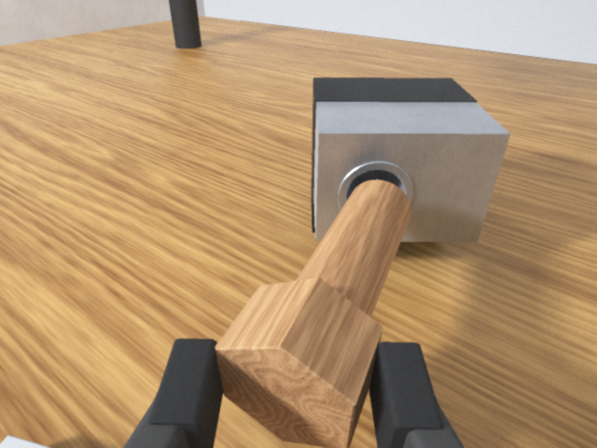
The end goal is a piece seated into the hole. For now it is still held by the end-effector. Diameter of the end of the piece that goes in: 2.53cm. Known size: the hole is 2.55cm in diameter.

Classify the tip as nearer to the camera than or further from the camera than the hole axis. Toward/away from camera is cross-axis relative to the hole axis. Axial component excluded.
nearer

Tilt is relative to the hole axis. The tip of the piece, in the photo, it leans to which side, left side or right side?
right
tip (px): [379, 207]
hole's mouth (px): [375, 196]
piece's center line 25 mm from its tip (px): [361, 242]
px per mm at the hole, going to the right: 2.3
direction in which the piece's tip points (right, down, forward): [0.41, -0.54, 0.74]
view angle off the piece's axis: 35 degrees
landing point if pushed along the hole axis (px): [374, 188]
